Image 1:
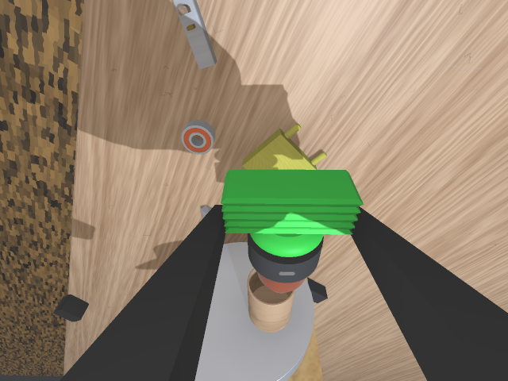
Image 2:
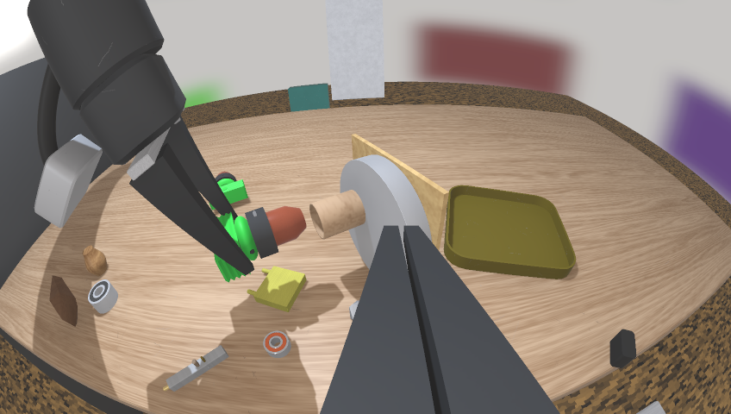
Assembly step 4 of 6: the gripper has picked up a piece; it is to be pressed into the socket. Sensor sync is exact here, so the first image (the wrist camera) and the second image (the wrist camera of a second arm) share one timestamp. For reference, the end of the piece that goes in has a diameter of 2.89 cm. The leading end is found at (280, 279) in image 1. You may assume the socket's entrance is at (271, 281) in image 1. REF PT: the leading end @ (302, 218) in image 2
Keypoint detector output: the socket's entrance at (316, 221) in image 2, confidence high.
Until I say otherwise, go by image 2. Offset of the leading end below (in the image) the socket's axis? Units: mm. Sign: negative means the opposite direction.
-7

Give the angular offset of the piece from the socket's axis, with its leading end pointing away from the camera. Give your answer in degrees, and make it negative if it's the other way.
0

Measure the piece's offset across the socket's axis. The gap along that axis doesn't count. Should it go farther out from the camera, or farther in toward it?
Farther in toward the camera, 1 mm.
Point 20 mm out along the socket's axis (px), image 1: (272, 263)
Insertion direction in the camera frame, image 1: [0.01, 0.78, 0.63]
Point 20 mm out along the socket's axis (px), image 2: (294, 229)
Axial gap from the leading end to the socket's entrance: 10 mm
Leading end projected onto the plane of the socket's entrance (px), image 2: (313, 214)
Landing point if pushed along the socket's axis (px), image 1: (279, 288)

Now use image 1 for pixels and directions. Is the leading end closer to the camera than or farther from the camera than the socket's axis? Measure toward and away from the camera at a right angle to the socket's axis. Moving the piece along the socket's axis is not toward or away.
Closer

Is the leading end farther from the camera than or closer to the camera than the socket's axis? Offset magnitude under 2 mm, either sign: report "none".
Closer

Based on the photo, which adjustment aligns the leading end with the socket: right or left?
Left

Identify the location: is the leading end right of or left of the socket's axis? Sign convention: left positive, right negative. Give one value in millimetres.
-6
